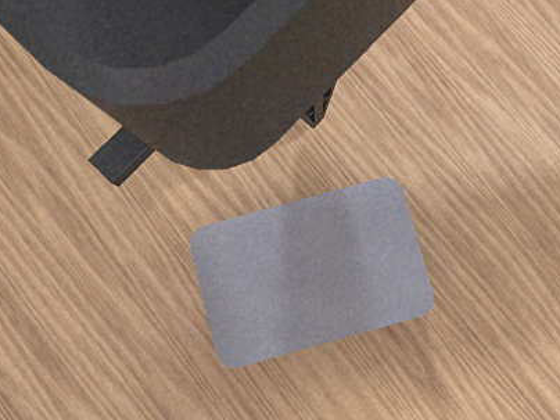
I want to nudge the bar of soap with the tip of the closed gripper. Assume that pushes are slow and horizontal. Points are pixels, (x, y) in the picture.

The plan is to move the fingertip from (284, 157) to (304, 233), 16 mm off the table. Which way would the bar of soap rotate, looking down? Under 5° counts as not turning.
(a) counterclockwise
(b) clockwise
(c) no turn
c
